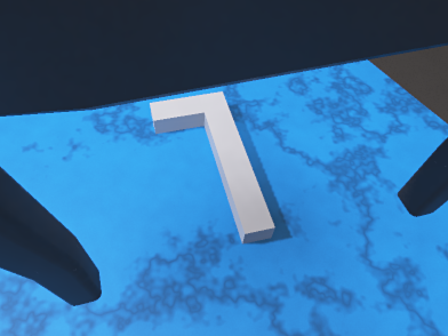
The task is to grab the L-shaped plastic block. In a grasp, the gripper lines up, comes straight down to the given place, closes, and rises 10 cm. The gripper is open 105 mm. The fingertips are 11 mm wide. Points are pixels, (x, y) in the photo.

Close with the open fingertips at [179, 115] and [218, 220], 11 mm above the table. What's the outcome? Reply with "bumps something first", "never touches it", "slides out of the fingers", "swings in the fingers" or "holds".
bumps something first
